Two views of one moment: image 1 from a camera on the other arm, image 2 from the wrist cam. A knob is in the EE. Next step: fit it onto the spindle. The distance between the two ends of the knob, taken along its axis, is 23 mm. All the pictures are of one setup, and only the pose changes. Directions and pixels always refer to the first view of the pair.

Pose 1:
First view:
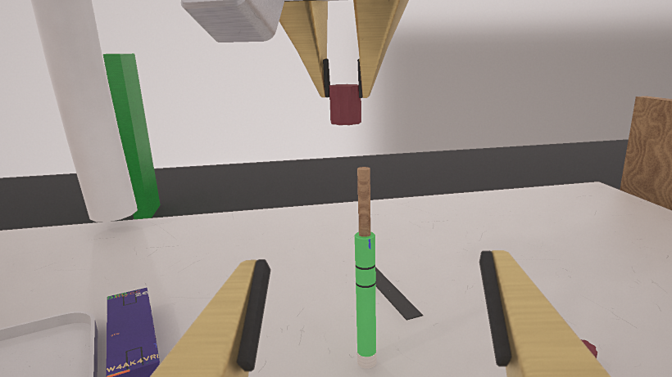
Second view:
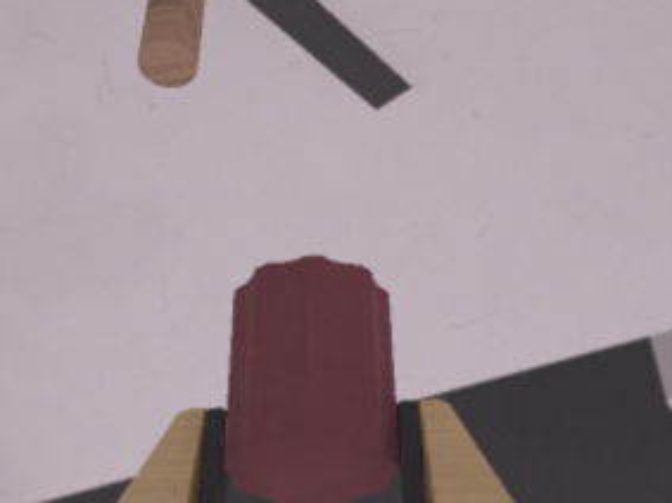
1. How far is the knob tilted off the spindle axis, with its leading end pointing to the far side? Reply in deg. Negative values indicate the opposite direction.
0
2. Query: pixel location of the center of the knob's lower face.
(345, 123)
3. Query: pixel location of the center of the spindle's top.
(363, 168)

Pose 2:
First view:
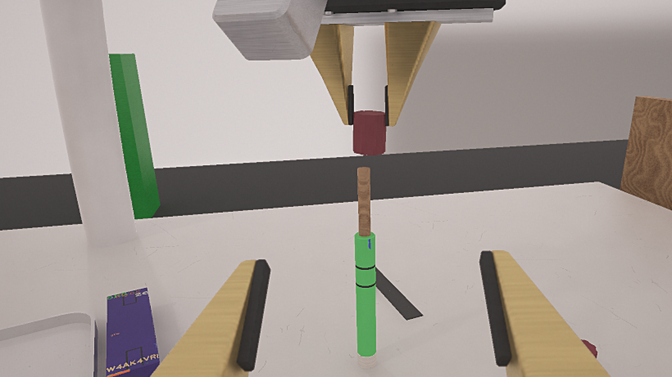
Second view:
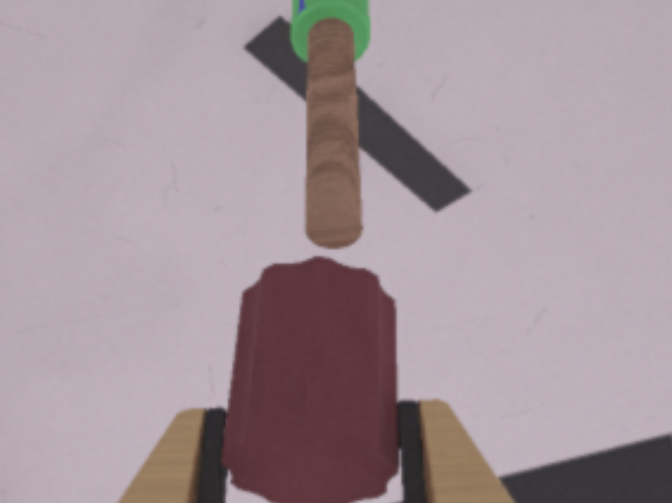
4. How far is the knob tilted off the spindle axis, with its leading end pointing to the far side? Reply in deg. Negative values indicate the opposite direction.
1
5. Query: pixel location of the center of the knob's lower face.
(368, 151)
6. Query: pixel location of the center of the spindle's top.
(363, 168)

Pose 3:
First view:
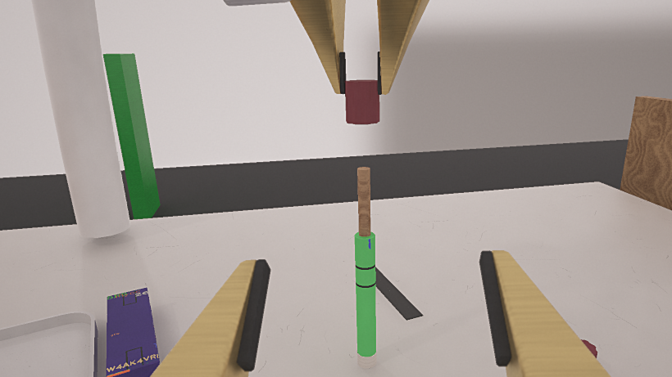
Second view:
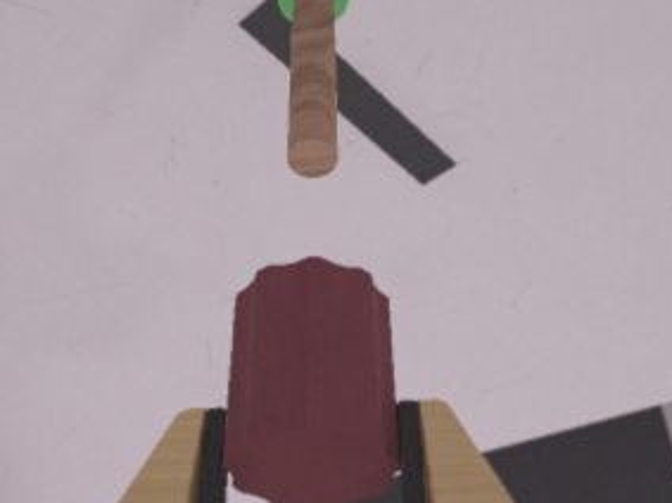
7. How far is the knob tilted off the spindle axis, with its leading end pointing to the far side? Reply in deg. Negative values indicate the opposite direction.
0
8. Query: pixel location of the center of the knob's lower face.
(362, 122)
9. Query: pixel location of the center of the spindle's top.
(363, 168)

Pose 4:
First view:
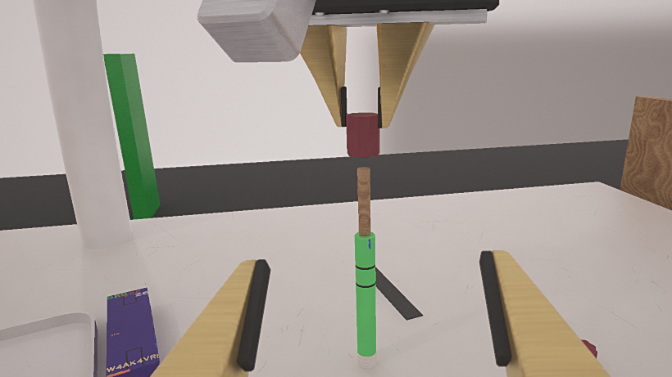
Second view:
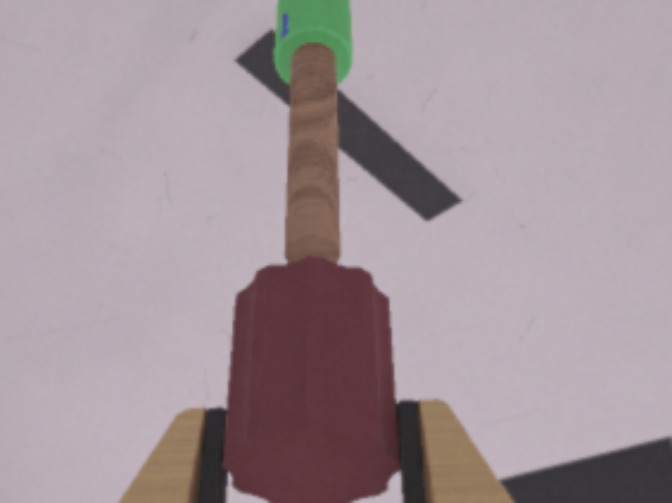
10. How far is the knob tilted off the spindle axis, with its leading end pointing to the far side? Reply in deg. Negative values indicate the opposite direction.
0
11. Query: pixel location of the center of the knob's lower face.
(363, 154)
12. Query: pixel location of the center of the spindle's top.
(363, 168)
